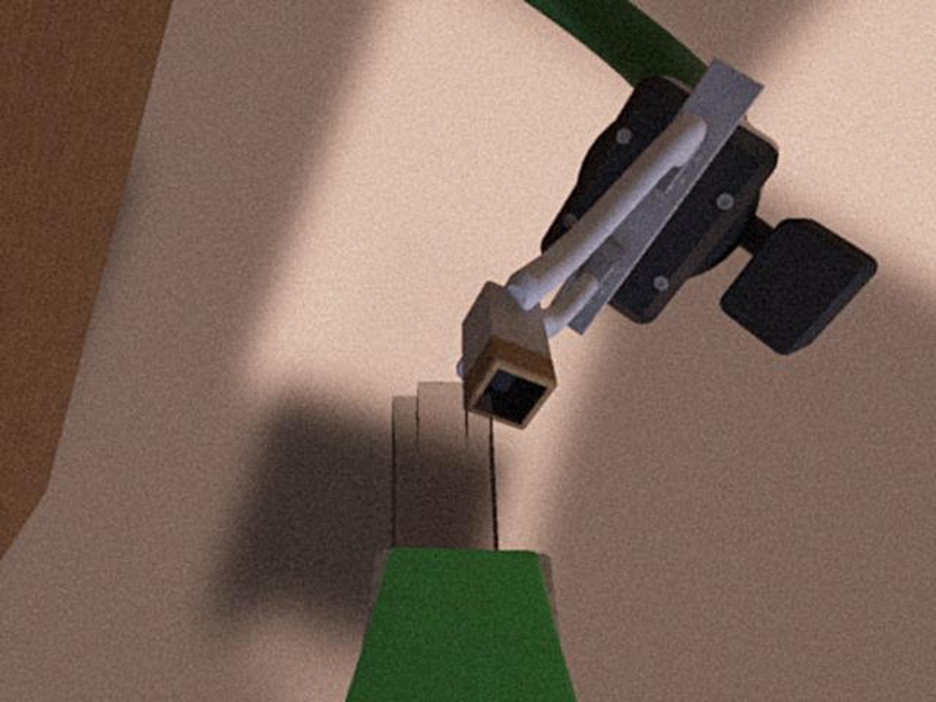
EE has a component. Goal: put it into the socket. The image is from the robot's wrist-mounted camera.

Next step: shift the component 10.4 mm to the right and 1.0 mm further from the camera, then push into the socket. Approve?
No. Tilt the component's back end 4 degrees further from the camera, pivoting on its tip. Turn it 25 degrees clockwise, as seen from its back end. Then make that move, and push it straight in.
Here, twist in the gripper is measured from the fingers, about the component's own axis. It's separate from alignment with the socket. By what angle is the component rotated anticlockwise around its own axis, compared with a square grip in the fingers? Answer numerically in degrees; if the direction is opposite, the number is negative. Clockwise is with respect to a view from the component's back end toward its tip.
0
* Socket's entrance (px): (509, 397)
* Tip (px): (441, 399)
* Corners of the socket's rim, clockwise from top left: (499, 370), (545, 388), (519, 423), (475, 407)
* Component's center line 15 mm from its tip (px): (443, 469)
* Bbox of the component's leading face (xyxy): [417, 380, 465, 418]
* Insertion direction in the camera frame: [-0.01, -0.60, 0.80]
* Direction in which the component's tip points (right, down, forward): [-0.04, -0.54, 0.84]
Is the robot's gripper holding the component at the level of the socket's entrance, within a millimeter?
Yes
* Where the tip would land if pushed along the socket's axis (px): (441, 396)
